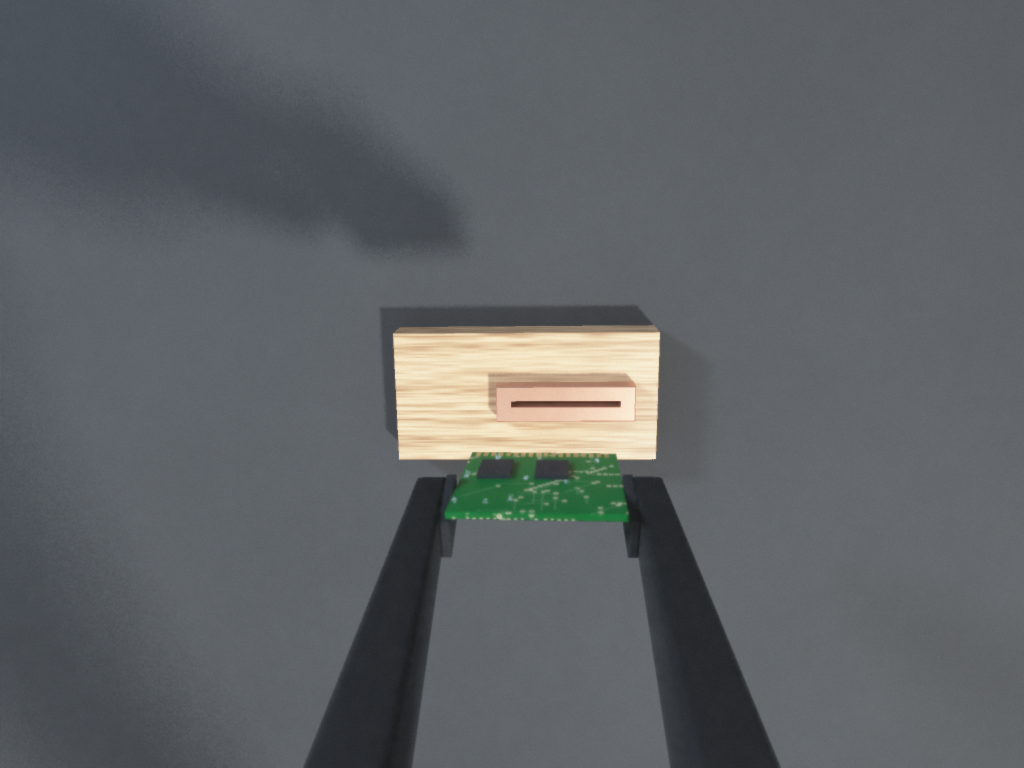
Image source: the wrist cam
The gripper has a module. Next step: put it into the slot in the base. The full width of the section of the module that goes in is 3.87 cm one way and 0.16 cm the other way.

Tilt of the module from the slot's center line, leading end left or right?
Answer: Right
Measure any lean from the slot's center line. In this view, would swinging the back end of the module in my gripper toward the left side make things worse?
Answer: Yes
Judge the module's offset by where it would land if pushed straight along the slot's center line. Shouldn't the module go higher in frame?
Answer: No
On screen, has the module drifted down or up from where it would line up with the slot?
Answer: Up
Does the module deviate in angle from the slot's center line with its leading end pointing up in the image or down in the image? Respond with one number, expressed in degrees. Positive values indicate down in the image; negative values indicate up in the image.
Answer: 2.5
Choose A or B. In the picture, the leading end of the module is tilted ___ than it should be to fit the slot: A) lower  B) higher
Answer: A
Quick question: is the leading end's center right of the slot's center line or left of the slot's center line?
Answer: Left
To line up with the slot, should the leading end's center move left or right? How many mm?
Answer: Right, 9 mm
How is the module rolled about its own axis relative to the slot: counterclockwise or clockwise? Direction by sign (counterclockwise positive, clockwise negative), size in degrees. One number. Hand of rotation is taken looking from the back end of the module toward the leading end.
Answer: 0.0
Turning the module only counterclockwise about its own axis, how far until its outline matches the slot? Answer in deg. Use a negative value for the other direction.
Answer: 0.0
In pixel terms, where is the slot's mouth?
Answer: (565, 404)
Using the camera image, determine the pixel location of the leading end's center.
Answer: (543, 455)
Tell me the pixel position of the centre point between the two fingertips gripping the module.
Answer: (539, 490)
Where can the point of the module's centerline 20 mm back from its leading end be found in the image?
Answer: (540, 478)
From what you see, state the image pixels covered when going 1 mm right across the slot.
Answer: 2.8
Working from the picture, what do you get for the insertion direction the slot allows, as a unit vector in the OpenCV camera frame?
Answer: [0.03, -0.23, 0.97]
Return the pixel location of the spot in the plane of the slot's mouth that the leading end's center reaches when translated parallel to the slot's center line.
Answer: (542, 390)
